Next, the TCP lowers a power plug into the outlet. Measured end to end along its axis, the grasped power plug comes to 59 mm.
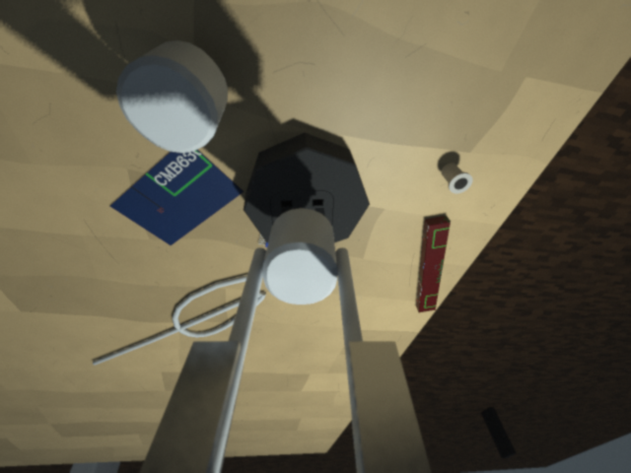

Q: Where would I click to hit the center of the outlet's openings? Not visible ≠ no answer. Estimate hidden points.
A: x=302, y=214
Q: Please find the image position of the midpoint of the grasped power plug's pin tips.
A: x=303, y=222
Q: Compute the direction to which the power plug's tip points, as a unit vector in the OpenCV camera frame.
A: [0.00, -0.52, 0.86]
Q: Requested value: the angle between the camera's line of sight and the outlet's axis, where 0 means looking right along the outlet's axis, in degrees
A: 37 degrees
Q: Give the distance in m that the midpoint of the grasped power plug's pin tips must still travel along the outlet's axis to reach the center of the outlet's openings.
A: 0.0133 m
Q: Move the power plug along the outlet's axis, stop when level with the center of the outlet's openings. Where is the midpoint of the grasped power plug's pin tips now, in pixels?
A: x=302, y=210
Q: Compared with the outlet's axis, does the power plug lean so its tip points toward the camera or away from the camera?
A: Away
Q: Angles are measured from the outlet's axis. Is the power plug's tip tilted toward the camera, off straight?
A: No.
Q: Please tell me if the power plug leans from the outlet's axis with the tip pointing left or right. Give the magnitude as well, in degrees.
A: Right, 4 degrees
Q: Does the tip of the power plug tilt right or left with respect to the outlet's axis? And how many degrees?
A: Right, 4 degrees
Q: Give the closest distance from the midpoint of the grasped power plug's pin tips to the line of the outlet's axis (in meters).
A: 0.0028 m
